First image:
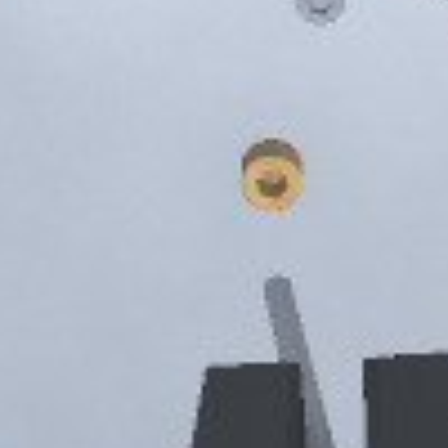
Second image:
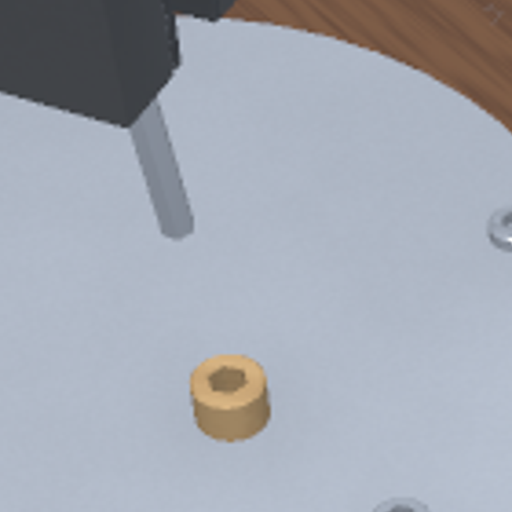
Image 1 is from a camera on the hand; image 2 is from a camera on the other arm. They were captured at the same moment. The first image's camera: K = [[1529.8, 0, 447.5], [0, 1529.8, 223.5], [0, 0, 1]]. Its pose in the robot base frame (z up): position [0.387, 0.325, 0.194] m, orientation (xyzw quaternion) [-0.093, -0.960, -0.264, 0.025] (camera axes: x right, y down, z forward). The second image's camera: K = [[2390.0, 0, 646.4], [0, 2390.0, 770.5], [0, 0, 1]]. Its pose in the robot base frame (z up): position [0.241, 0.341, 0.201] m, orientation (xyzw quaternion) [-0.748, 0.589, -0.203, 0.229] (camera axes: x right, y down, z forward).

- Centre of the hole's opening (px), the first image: (272, 185)
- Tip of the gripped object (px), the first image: (276, 286)
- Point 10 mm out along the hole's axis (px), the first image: (271, 224)
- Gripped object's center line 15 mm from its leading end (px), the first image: (295, 359)
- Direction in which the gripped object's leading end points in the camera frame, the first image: [-0.23, -0.51, 0.83]
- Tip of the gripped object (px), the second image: (178, 228)
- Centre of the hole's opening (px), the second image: (227, 378)
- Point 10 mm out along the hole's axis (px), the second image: (216, 308)
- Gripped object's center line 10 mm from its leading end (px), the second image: (156, 156)
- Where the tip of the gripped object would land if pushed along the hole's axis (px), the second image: (202, 373)
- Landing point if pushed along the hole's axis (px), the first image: (276, 203)
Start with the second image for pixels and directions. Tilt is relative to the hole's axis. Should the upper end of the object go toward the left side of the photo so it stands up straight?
No
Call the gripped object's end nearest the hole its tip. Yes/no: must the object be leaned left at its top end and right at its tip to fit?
no
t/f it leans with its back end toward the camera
true
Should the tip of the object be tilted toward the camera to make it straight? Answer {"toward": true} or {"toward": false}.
{"toward": true}
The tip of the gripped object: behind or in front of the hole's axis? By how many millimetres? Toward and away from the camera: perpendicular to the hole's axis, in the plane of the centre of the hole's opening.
Behind, 1.2 mm
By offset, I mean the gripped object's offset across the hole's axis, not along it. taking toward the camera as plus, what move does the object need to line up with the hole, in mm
+1.2 mm
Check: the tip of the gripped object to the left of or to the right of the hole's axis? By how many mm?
Left, 2.5 mm
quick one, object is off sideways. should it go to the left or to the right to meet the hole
to the right
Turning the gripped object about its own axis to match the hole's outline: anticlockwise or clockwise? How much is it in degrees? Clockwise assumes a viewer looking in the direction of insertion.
Unclear from this view: probably between 18° clockwise and 17° anticlockwise. A closer look or another angle would help.
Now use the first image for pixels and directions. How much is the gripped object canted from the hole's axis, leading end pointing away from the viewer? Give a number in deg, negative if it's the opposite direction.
-1
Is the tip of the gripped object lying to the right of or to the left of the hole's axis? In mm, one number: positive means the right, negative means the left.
0.6
